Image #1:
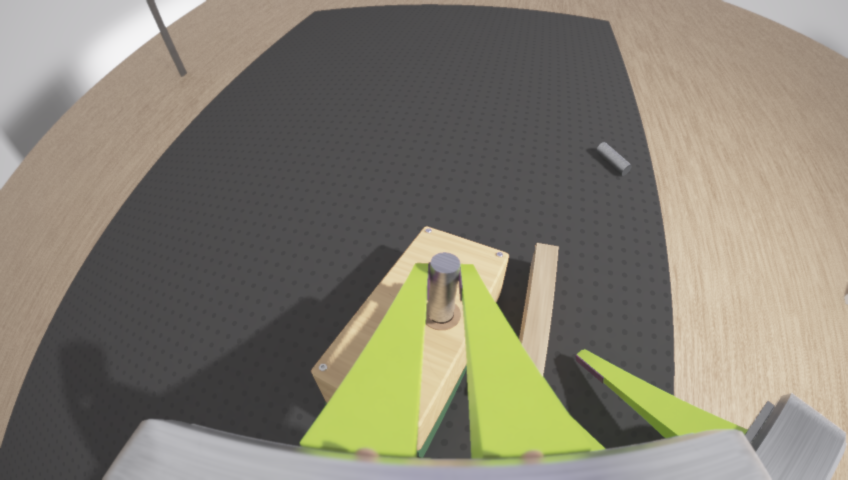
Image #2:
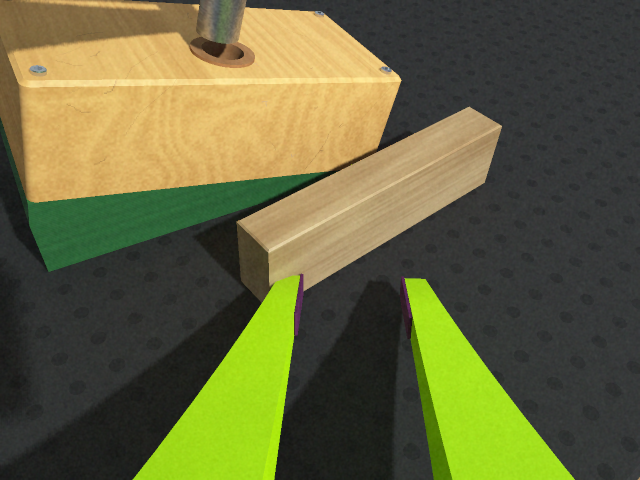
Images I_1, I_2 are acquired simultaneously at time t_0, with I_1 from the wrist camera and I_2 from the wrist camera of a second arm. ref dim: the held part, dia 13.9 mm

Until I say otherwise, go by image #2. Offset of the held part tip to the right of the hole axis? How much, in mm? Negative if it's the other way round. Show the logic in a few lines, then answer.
Tip at (217, 34), hole at (222, 50)
Gap along the axis ≈ 5.8 mm
Pushed straight in, it lands at (215, 51)
Its miss has a component of 7.6 px to the left
Scale that way ≈ 3.1 px/mm
Offset = 7.6 / 3.1 = 2.5 mm
Answer: -2.5
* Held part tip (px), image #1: (440, 311)
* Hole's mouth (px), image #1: (441, 313)
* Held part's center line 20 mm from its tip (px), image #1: (443, 286)
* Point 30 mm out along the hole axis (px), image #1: (443, 276)
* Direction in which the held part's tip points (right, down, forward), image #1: [-0.03, 0.75, 0.66]
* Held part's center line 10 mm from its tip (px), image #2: (222, 3)
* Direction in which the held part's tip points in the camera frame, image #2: [-0.27, 0.75, 0.60]
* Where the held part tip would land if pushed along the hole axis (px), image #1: (440, 318)
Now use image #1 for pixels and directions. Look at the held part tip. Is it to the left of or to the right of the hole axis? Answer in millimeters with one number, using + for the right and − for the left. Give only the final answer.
-0.4
